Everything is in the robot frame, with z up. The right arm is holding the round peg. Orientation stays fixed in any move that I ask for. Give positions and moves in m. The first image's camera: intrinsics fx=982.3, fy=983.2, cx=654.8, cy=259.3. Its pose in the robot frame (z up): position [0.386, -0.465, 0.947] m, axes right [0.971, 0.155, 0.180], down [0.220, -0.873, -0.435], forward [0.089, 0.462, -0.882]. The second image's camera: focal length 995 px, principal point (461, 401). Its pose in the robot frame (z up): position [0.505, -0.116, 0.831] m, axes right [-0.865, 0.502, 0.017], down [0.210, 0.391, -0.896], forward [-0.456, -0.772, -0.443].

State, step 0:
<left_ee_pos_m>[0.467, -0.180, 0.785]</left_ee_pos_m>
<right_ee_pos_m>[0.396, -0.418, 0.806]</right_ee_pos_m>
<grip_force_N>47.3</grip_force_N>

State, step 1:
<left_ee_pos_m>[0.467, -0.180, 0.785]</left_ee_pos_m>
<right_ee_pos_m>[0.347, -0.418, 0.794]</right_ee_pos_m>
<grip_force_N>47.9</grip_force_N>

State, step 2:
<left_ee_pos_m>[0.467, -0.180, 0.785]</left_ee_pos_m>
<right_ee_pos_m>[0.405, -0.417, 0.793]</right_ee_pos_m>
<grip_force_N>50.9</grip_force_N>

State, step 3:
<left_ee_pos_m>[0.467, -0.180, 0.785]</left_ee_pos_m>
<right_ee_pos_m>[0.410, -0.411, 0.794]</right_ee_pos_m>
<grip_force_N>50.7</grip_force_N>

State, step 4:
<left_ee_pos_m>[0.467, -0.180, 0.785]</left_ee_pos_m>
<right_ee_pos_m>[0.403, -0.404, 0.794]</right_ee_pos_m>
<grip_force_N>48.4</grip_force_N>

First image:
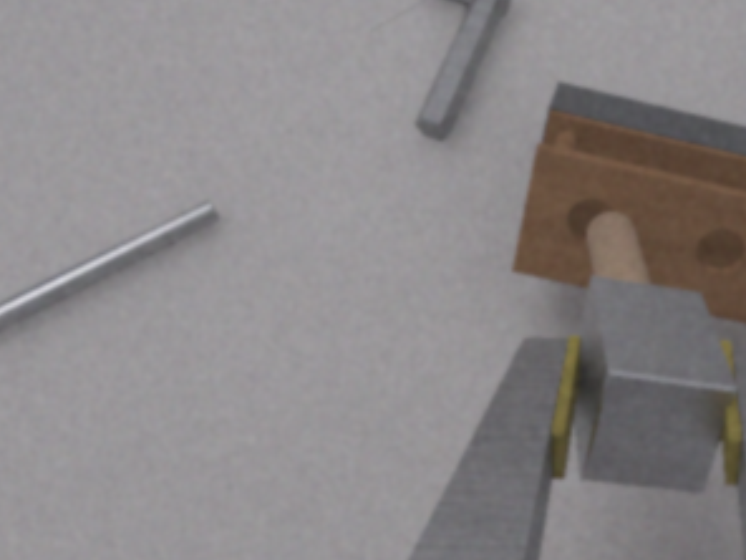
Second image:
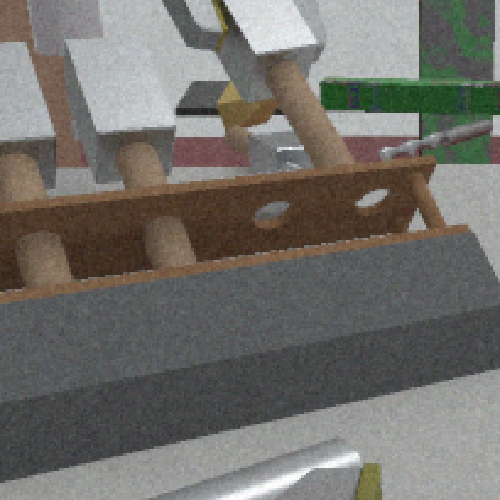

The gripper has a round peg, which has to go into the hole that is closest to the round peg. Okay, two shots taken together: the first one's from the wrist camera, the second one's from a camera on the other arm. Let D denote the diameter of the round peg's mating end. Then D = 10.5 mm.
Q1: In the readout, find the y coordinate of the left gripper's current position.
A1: -0.180

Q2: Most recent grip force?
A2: 48.4 N

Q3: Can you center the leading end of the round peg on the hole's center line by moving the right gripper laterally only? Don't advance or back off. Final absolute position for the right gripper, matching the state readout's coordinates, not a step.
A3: [0.399, -0.403, 0.795]
